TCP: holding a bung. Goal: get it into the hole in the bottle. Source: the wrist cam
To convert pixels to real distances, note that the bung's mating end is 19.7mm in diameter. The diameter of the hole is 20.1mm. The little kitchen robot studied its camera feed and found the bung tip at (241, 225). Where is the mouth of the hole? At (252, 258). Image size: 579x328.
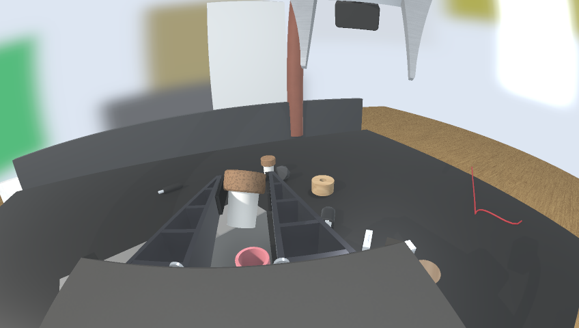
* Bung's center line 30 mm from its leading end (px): (244, 180)

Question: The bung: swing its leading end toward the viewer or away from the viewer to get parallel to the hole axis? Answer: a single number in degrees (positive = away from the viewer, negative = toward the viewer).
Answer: +28.6
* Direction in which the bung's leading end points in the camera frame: [-0.08, 0.99, -0.14]
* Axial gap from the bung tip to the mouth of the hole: 29.3 mm
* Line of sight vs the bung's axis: 81.2°
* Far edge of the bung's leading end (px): (239, 223)
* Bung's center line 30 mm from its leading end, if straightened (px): (234, 185)
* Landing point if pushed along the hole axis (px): (247, 256)

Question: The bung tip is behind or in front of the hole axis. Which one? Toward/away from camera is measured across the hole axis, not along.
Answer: Behind

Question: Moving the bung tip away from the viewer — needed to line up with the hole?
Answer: No
